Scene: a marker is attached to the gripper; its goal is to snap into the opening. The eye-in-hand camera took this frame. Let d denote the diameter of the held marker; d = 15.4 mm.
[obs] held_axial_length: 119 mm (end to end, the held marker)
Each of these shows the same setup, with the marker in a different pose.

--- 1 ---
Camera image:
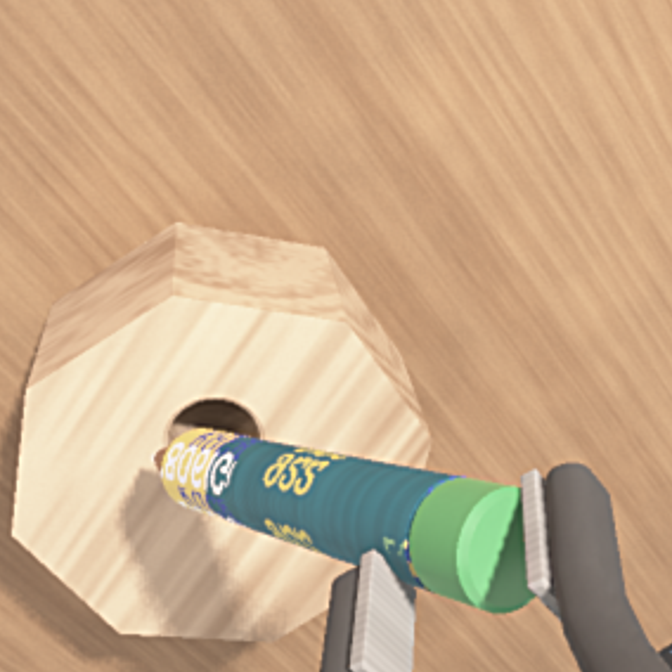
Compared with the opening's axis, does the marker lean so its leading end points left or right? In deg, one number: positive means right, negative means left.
-22
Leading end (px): (154, 456)
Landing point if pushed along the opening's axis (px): (156, 429)
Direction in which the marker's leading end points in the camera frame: [-0.60, -0.04, 0.80]

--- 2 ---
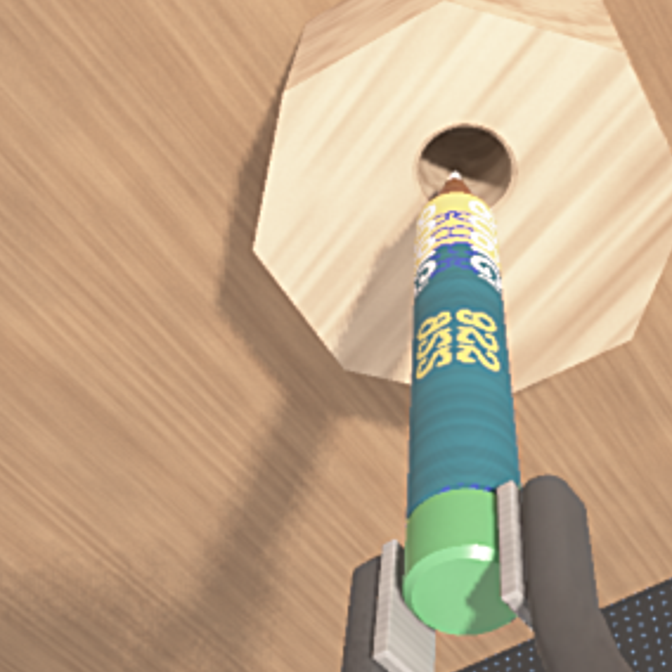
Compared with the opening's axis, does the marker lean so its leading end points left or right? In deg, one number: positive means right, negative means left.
0
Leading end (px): (454, 175)
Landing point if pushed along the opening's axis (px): (454, 174)
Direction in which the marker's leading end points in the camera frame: [-0.02, -0.59, 0.81]

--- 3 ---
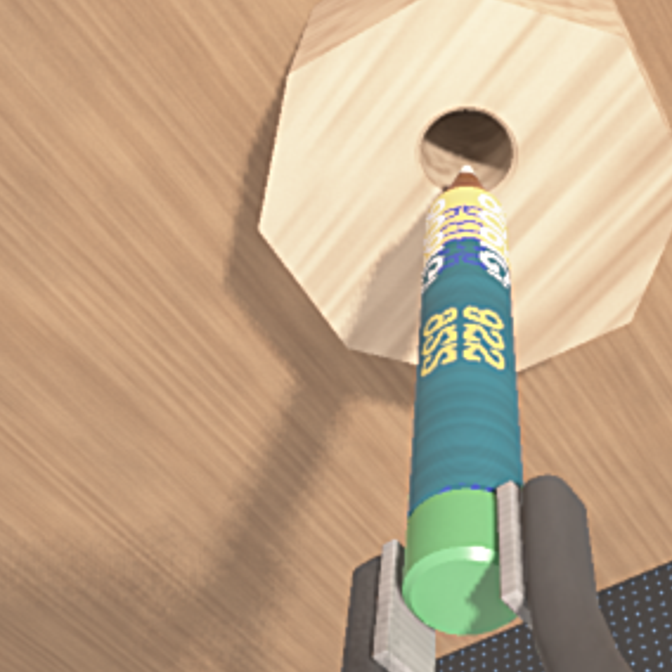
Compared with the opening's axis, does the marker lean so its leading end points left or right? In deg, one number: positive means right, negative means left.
0
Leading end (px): (466, 168)
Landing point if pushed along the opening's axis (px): (466, 156)
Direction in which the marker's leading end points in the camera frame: [0.00, -0.60, 0.80]

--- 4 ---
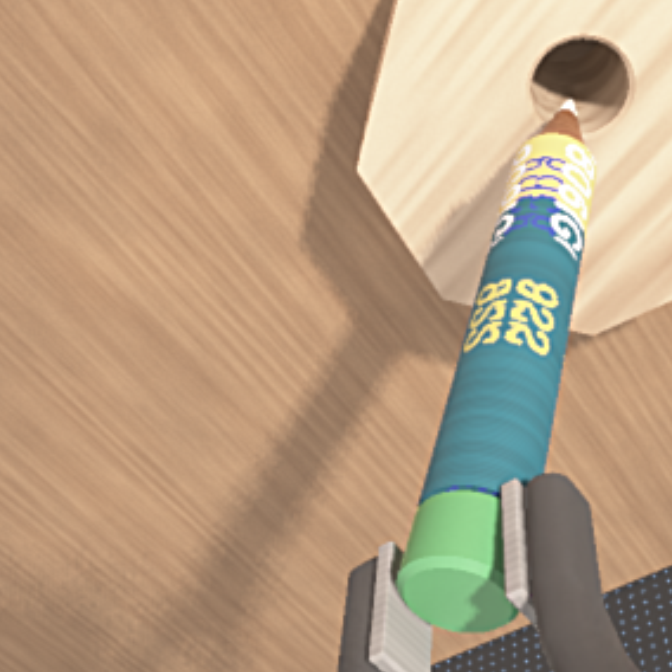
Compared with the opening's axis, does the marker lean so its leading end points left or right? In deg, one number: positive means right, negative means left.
12
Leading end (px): (569, 103)
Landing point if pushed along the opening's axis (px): (567, 92)
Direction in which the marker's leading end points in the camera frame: [0.18, -0.69, 0.70]
